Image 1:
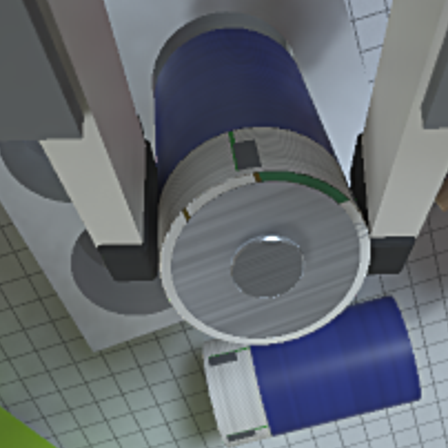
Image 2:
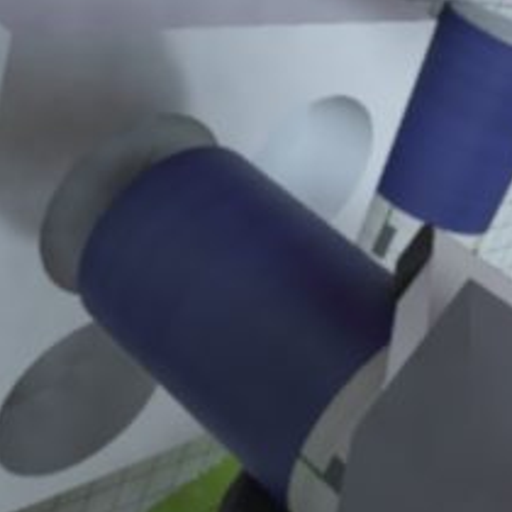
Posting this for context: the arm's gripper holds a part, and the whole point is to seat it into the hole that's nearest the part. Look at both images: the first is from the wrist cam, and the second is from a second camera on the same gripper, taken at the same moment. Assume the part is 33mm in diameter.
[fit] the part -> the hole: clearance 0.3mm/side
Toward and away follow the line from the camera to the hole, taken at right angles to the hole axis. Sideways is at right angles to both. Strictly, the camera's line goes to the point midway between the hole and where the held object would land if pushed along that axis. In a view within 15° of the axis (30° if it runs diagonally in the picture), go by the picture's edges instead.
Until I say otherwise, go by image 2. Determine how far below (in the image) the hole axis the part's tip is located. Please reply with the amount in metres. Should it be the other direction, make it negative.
0.0000
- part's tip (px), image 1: (229, 99)
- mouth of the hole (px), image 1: (225, 83)
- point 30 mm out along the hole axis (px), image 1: (240, 144)
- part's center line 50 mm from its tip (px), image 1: (258, 225)
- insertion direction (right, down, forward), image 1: [-0.12, -0.51, 0.85]
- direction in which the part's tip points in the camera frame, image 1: [-0.12, -0.51, 0.85]
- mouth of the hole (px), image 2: (136, 207)
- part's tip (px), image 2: (171, 237)
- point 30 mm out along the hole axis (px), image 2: (260, 315)
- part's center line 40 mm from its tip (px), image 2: (349, 393)
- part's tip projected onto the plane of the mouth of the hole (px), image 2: (136, 207)
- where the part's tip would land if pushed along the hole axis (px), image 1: (225, 83)
